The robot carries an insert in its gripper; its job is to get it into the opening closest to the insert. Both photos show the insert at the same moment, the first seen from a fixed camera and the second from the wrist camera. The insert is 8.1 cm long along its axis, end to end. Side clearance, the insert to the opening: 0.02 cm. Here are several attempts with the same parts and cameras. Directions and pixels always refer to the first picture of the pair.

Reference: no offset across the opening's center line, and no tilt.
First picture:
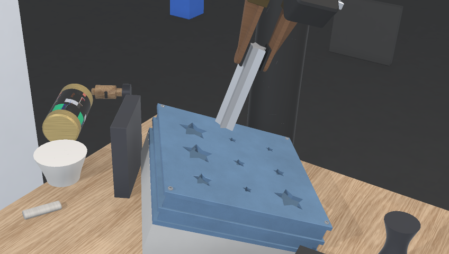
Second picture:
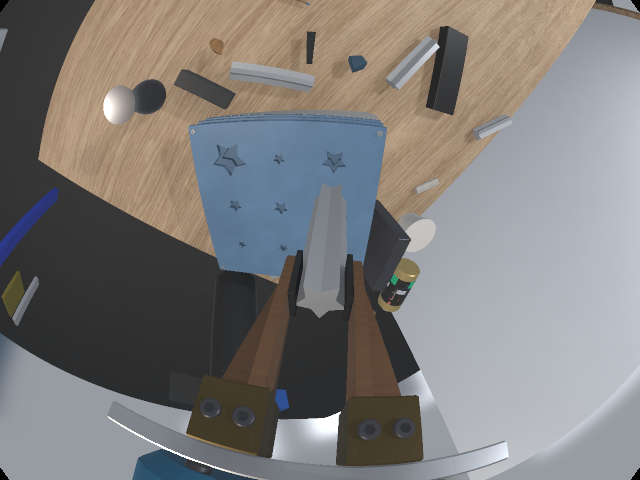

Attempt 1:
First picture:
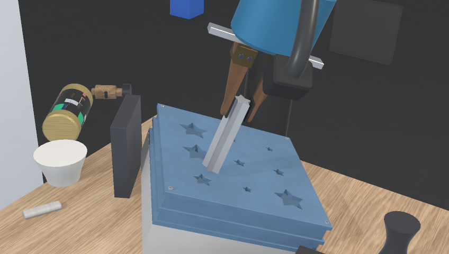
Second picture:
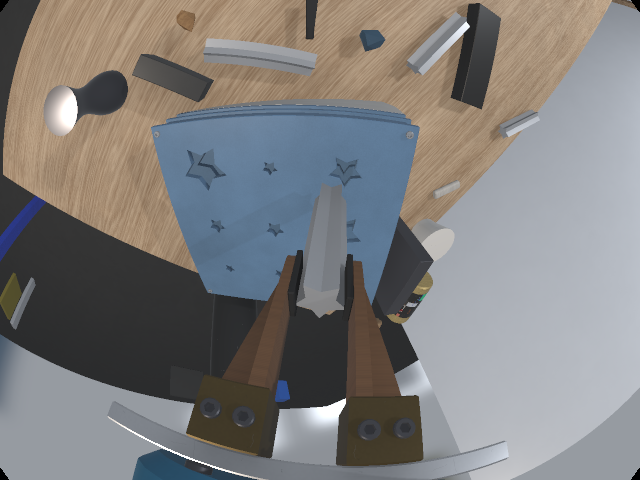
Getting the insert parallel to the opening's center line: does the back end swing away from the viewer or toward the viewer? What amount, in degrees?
Away, 3°
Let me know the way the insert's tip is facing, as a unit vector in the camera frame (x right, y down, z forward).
[-0.36, 0.81, 0.46]
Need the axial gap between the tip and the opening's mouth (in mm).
7.3 mm

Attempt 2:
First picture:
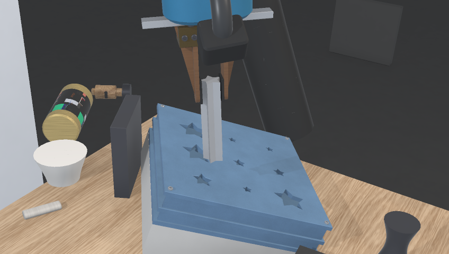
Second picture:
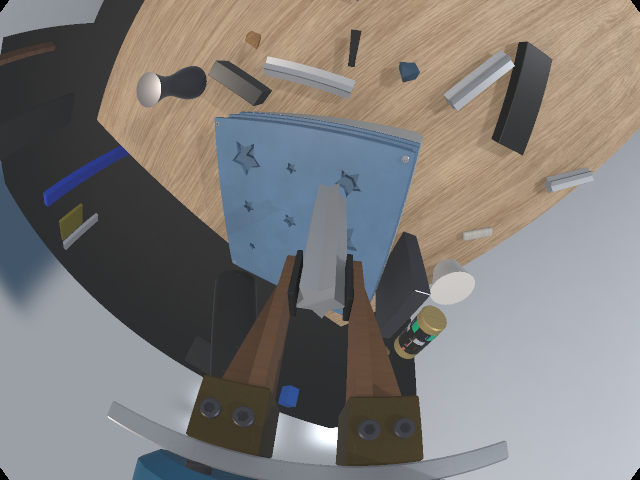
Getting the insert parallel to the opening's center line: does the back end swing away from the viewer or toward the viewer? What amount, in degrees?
Away, 7°
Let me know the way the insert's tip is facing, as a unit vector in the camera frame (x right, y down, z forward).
[0.03, 0.87, 0.49]
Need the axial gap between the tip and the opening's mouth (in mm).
27.1 mm

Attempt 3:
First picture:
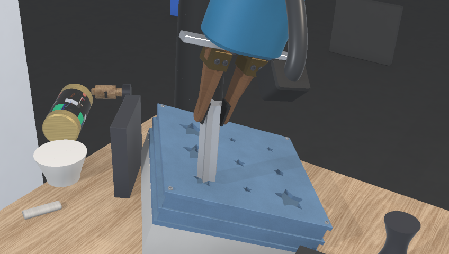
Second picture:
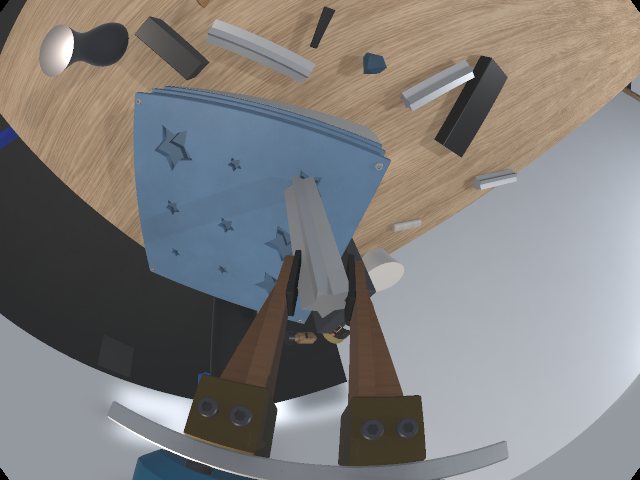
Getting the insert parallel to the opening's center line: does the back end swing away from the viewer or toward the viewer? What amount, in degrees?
Away, 5°
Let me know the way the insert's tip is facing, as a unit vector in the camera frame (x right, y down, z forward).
[-0.07, 0.88, 0.47]
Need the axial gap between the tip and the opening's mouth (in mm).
2.9 mm

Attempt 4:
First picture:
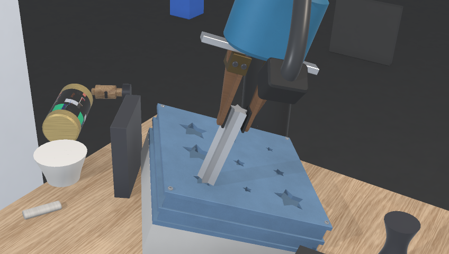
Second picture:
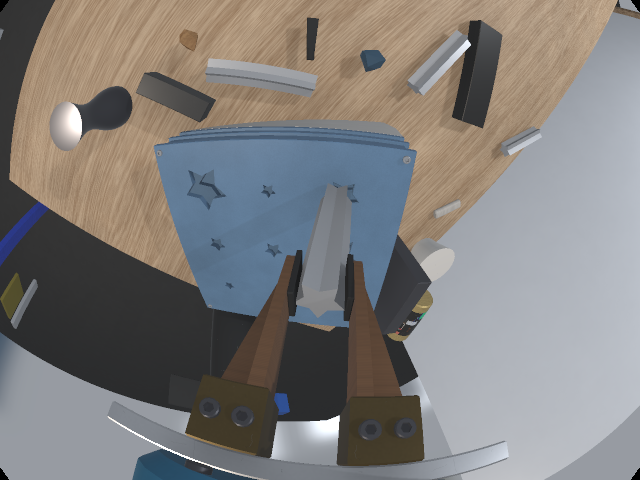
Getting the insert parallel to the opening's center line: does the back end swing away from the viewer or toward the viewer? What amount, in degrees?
Toward, 1°
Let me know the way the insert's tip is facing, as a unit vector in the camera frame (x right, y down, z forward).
[-0.38, 0.83, 0.41]
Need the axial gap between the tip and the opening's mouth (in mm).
1.1 mm

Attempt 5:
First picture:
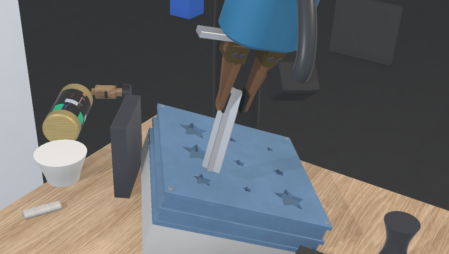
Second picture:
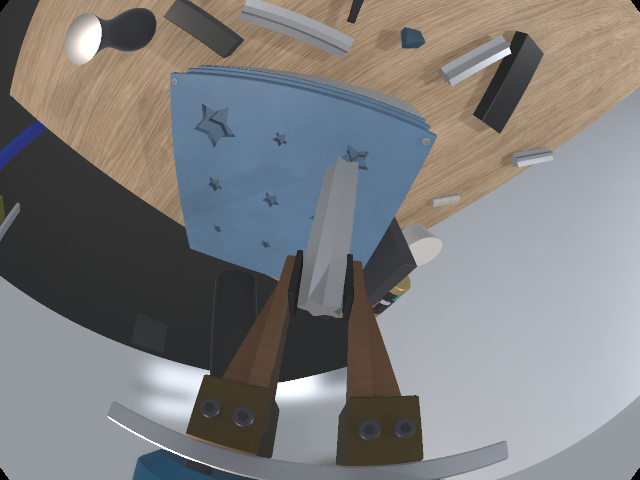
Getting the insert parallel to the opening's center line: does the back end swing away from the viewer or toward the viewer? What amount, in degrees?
Toward, 10°
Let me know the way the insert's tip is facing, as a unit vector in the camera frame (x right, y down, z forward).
[-0.27, 0.93, 0.26]
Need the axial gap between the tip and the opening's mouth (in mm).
13.2 mm
